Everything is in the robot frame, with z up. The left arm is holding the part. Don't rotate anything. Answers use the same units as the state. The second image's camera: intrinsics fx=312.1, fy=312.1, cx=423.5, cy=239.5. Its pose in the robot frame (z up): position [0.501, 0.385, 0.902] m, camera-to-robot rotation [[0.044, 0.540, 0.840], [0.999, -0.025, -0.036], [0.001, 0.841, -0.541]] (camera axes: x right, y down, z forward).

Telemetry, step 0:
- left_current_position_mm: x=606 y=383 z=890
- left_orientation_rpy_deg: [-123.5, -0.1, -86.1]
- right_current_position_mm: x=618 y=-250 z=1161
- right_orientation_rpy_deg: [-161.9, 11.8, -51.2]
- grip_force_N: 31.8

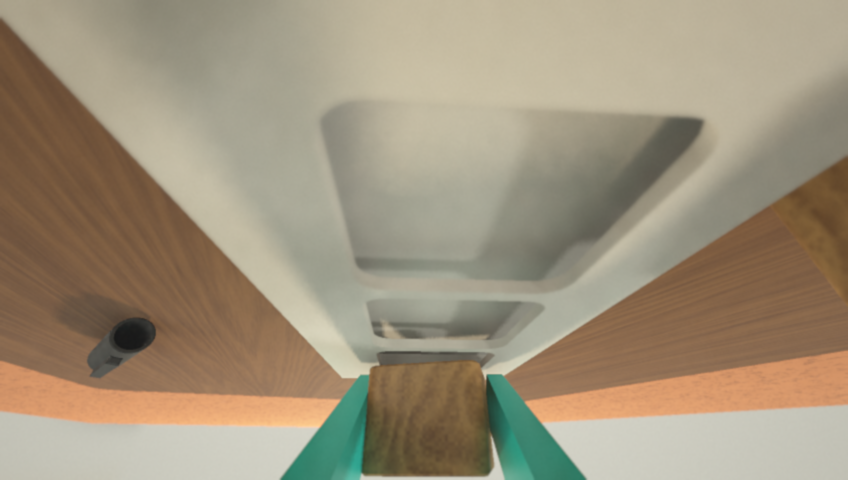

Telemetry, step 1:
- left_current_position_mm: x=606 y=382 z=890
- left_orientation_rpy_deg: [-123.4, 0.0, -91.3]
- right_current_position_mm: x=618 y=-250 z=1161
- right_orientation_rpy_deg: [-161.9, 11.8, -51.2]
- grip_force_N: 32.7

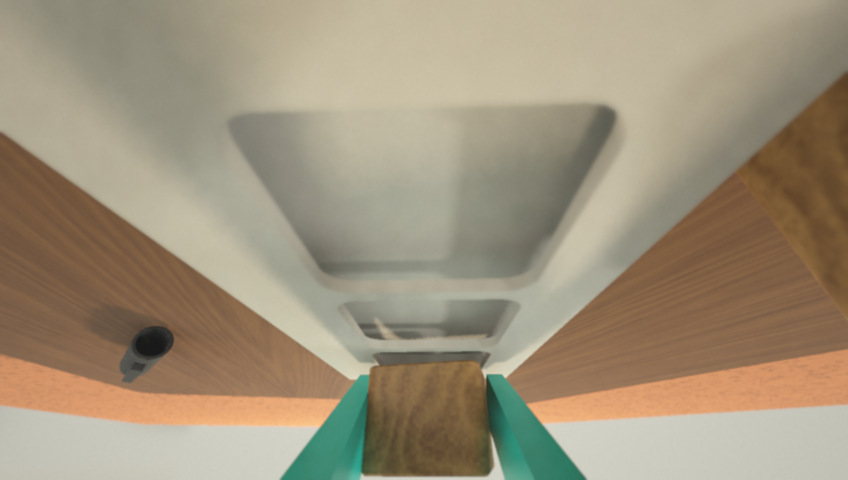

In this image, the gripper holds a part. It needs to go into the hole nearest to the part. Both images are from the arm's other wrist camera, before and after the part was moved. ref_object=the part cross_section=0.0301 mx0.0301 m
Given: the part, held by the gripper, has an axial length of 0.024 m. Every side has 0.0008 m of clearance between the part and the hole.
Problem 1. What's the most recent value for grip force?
32.7 N
